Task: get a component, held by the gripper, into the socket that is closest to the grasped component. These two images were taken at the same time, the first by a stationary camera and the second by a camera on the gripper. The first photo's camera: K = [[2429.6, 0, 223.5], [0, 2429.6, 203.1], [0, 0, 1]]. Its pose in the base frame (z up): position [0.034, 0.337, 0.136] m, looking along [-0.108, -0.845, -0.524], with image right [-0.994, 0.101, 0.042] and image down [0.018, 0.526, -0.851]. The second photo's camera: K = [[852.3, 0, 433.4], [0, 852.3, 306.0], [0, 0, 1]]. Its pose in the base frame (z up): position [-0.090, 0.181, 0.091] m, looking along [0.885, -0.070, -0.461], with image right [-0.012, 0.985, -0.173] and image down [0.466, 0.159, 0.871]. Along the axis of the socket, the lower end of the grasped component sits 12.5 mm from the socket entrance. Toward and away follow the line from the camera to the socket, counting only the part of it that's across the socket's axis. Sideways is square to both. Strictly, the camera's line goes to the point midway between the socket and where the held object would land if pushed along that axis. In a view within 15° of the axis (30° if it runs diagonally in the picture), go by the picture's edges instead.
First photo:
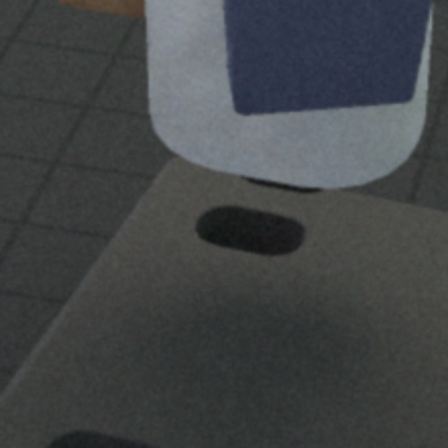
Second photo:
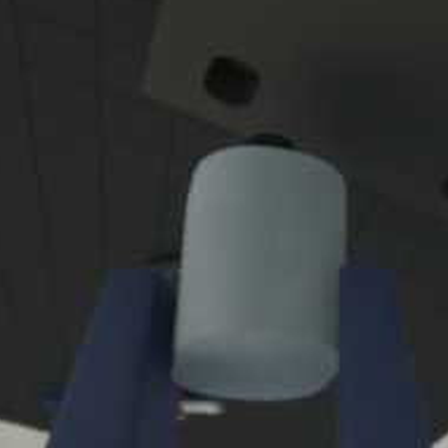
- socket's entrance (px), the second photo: (231, 83)
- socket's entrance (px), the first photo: (250, 229)
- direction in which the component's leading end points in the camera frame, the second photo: [-0.03, -0.91, 0.40]
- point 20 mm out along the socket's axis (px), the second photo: (190, 193)
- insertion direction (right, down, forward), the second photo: [0.17, -0.87, 0.46]
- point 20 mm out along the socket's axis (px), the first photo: (260, 48)
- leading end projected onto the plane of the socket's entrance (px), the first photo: (279, 281)
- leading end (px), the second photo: (268, 152)
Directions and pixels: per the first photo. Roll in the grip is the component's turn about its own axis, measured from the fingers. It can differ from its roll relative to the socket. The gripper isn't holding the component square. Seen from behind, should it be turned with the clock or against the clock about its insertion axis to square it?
It should be turned against the clock.
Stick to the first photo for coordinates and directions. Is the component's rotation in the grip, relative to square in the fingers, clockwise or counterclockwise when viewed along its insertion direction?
Clockwise
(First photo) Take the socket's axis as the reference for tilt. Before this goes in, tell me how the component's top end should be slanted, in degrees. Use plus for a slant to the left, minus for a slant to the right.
-2°
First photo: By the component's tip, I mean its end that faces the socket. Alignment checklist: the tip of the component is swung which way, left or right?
right
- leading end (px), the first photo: (287, 167)
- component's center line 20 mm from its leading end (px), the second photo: (261, 283)
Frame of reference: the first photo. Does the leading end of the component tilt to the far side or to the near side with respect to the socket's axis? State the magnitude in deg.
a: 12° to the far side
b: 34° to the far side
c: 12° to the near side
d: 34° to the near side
a
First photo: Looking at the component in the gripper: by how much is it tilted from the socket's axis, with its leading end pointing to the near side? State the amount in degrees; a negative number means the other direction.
-12
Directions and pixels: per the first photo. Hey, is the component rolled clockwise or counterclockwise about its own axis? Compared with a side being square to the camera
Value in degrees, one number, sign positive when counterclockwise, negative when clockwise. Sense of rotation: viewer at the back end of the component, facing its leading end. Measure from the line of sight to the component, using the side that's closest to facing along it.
-14
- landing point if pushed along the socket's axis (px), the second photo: (291, 84)
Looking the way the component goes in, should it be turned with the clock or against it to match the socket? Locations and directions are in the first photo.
With it
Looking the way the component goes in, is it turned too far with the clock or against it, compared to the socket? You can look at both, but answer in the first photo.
Against it
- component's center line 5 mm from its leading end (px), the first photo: (287, 127)
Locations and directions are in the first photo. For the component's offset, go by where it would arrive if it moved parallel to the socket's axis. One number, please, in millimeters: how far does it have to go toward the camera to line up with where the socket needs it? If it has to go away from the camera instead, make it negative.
-8.8 mm
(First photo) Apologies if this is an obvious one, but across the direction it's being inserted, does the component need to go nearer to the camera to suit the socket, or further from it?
further
